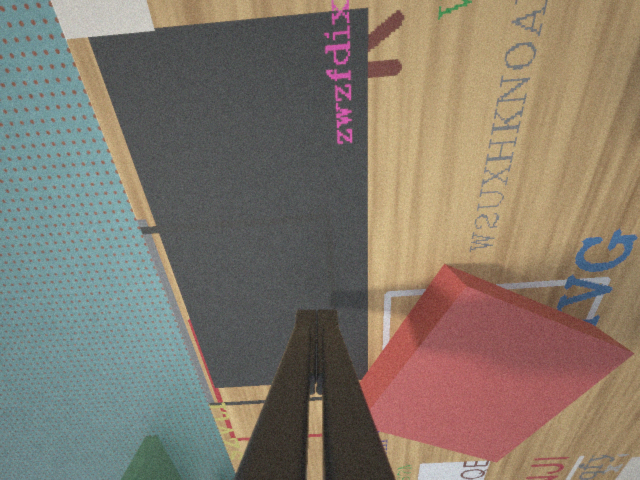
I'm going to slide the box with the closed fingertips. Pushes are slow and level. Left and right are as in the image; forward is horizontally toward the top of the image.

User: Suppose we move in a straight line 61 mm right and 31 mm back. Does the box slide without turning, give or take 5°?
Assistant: Yes.

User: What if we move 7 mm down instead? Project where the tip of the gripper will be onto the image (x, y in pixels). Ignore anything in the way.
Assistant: (316, 309)

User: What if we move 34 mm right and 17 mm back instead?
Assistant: (381, 343)

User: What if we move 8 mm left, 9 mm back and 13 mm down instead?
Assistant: (302, 313)

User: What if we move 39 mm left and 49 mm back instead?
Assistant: (249, 386)

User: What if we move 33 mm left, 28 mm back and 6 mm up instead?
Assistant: (252, 369)
